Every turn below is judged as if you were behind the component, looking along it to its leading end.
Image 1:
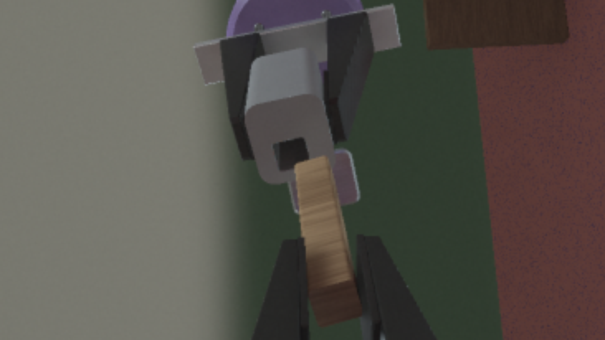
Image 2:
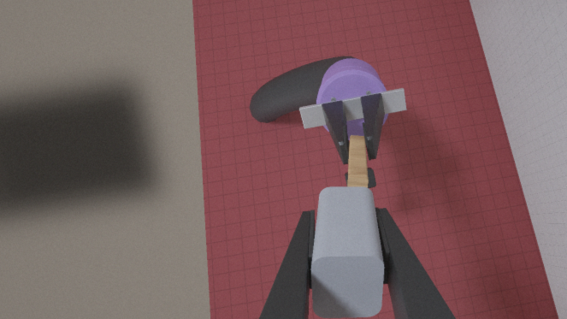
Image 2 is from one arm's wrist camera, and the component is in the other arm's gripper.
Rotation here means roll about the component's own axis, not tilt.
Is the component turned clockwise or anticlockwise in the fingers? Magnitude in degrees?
Anticlockwise, 15°
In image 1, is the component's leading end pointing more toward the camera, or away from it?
Away
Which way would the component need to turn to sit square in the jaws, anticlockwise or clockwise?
Clockwise
